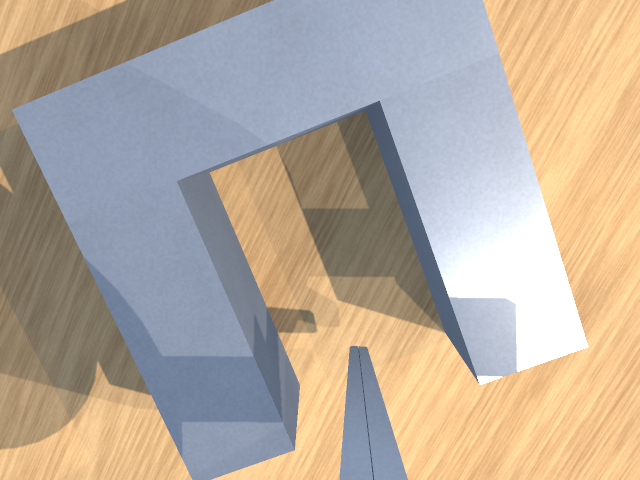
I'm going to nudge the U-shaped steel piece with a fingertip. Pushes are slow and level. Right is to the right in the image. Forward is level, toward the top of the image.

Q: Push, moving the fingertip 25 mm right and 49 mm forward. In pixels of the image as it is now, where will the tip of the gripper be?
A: (467, 160)

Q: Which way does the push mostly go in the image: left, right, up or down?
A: up

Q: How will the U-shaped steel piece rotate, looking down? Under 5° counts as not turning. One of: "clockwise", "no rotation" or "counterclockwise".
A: counterclockwise

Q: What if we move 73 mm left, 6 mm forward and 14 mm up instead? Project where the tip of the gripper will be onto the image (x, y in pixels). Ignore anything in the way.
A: (36, 354)

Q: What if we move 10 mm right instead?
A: (395, 354)
